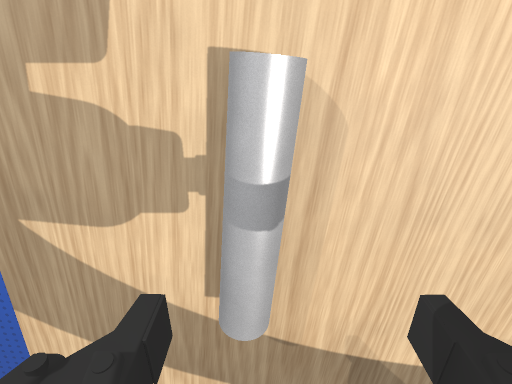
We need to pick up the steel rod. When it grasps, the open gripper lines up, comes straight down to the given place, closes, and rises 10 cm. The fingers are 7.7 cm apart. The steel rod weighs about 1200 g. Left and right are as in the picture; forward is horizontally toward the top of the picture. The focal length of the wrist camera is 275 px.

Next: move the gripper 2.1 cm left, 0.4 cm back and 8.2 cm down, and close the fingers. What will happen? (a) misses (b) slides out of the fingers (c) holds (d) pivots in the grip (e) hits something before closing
c
